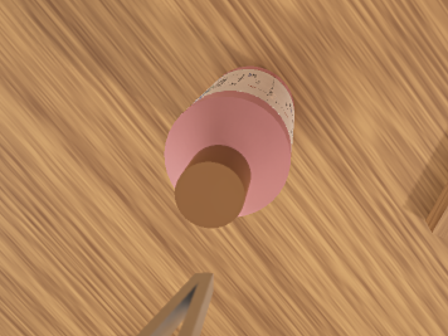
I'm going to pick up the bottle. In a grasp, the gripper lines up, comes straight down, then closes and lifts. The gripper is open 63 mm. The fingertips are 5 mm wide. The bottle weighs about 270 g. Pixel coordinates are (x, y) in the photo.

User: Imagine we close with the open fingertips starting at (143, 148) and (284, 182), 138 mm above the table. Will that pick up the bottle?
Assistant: Yes
